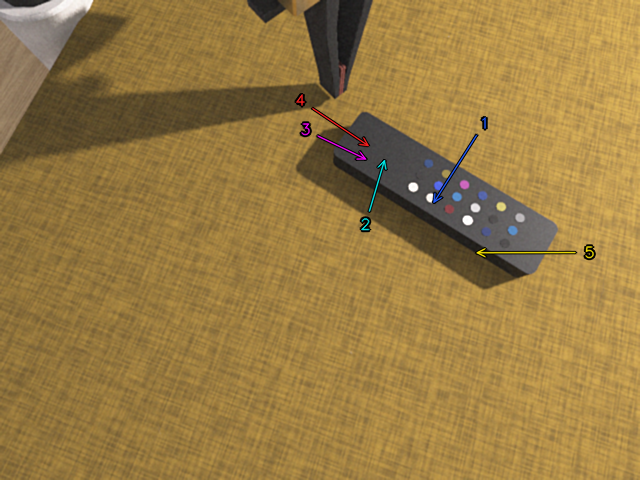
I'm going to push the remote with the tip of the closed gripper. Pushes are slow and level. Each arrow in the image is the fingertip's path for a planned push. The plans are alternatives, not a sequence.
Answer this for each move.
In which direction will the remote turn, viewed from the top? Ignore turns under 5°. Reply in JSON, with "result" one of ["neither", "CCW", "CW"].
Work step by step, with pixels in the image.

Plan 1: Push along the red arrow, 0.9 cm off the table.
Center of mass: (439, 193)
Path: (312, 108) to (368, 145)
The line of the push goes through the center of mass.
That leaves almost no lever to turn it.
Answer: {"result": "neither"}

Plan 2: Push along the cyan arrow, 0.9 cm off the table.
Center of mass: (439, 193)
Path: (369, 211) to (384, 160)
Looking along the push, its line passes 4.9 cm left of the center of mass.
Pushing on the left turns it clockwise.
Answer: {"result": "CW"}

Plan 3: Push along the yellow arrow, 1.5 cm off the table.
Center of mass: (439, 193)
Path: (575, 252) to (477, 252)
Looking along the push, its line passes 5.0 cm left of the center of mass.
Pushing on the left turns it clockwise.
Answer: {"result": "CW"}
